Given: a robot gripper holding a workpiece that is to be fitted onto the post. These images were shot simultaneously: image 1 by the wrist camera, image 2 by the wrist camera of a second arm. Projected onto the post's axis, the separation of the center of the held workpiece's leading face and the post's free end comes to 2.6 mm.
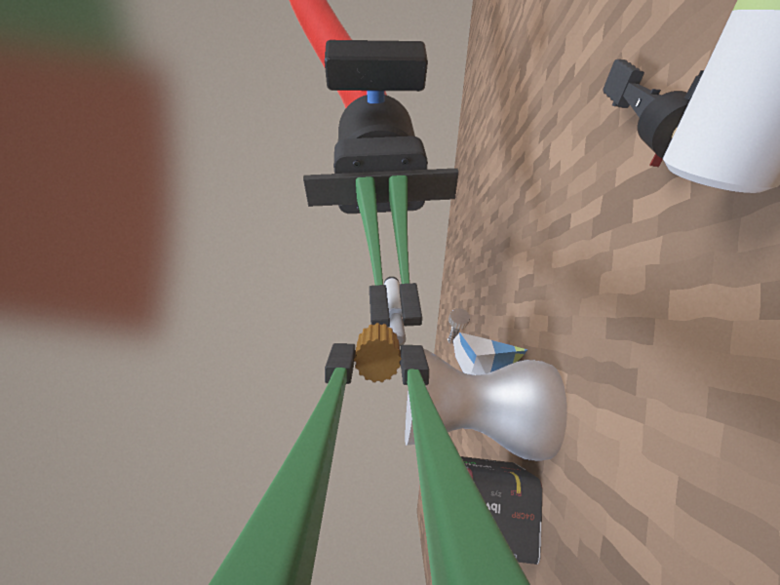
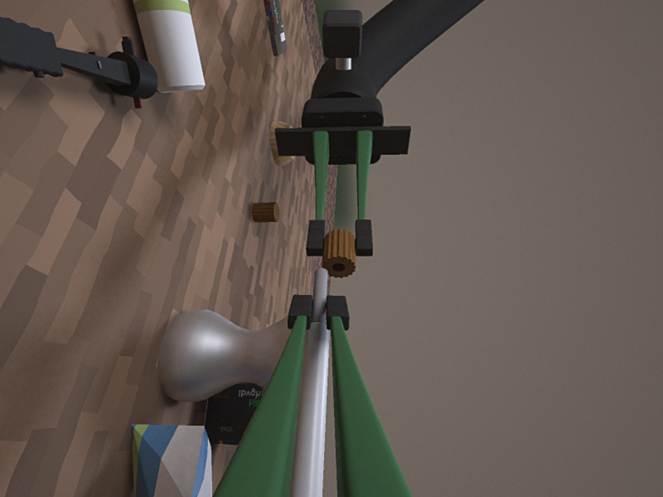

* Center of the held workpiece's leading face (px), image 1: (378, 343)
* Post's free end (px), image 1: (398, 340)
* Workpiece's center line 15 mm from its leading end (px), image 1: (377, 355)
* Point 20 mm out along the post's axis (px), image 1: (400, 356)
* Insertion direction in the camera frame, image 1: [-0.02, -0.22, 0.98]
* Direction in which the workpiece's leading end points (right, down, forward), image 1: [-0.02, -0.22, 0.98]
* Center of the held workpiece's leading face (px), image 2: (338, 267)
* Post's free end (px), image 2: (321, 270)
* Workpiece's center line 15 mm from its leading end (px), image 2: (339, 248)
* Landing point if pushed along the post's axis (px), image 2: (338, 271)
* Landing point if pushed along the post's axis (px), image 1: (378, 341)
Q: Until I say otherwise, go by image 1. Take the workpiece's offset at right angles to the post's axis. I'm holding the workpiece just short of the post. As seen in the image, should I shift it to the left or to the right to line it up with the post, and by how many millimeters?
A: To the right, 9.5 mm
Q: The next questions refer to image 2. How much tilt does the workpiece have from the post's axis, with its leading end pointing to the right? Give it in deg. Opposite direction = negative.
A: 0
